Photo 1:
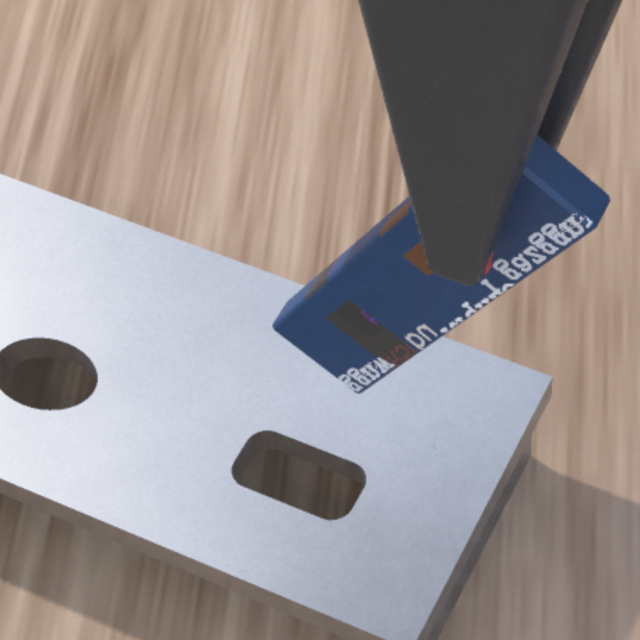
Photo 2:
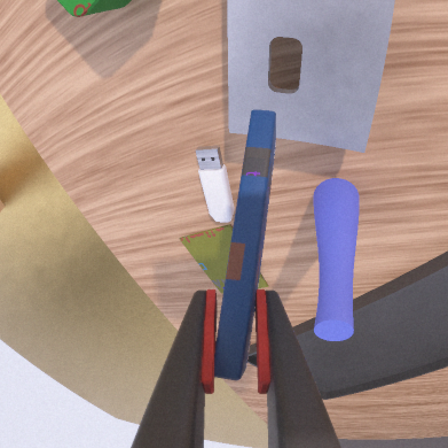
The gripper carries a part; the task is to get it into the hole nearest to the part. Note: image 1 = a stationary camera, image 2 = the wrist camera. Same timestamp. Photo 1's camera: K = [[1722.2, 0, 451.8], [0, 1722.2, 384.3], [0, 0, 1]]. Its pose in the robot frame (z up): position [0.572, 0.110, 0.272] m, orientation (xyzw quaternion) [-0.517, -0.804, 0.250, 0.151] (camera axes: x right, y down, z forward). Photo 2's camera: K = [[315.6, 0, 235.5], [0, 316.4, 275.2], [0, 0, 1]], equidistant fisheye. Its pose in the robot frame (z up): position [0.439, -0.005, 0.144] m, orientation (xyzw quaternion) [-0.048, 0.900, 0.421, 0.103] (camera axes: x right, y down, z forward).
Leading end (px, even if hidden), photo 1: (323, 348)
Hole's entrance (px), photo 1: (298, 474)
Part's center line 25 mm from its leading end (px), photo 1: (404, 285)
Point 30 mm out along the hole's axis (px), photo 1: (281, 374)
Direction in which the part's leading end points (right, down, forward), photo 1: [-0.50, 0.32, 0.81]
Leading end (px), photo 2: (264, 127)
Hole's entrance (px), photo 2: (284, 65)
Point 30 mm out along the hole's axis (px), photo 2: (274, 85)
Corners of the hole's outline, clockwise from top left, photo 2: (269, 35), (303, 39), (298, 95), (267, 91)
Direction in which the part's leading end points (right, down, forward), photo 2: [0.14, -0.98, 0.12]
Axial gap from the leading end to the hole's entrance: 42.8 mm
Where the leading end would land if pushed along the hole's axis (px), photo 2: (281, 86)
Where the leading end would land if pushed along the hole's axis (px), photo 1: (343, 495)
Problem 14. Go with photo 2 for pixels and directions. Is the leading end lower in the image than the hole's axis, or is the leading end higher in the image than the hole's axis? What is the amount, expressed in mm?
8.7 mm lower
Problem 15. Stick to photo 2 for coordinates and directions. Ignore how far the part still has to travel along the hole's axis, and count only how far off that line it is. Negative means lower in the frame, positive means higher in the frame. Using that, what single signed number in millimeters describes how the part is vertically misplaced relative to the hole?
-8.7 mm
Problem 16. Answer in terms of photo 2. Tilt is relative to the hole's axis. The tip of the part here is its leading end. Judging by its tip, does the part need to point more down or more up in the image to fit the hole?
down
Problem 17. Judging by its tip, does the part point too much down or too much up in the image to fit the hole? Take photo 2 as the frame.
up
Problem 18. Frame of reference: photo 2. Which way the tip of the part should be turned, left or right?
It should be turned to the right.
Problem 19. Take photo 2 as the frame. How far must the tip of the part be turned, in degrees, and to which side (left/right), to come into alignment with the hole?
3 degrees, right
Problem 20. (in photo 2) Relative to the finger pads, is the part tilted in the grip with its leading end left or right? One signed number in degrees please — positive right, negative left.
8
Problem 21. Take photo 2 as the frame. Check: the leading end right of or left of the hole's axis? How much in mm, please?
0.6 mm left
